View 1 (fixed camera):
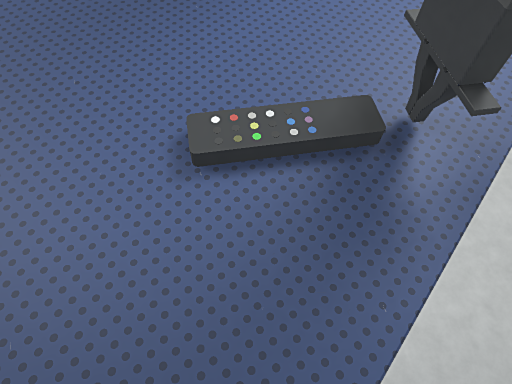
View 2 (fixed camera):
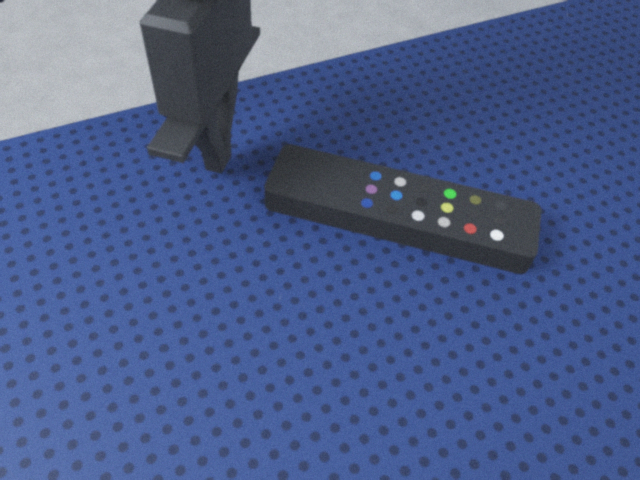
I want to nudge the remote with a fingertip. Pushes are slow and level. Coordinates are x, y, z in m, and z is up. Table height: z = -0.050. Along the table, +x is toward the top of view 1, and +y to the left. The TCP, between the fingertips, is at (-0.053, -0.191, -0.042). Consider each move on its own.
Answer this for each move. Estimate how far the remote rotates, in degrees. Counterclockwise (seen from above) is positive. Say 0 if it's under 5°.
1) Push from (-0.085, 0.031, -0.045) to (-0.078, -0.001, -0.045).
0
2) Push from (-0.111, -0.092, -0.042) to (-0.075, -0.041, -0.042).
-12
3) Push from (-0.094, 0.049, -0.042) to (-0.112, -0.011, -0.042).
8
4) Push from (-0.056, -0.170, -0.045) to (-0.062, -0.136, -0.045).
0
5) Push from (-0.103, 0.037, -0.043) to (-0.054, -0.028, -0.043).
-13
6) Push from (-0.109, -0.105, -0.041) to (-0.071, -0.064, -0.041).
0
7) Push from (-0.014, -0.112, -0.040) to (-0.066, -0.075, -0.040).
-9
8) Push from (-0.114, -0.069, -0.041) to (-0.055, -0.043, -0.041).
-34
